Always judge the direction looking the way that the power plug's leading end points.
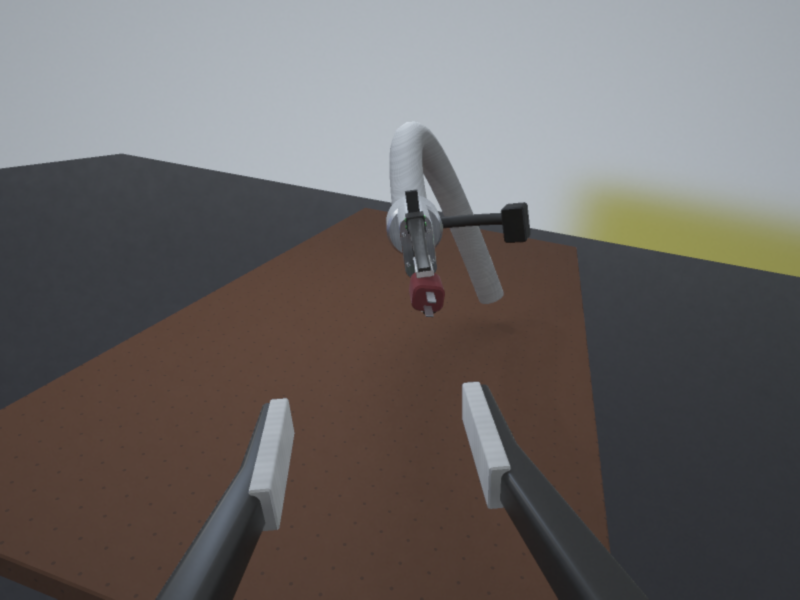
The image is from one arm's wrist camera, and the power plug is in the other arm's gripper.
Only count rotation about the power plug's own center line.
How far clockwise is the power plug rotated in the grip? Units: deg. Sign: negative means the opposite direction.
-15
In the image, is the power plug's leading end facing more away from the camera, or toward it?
toward
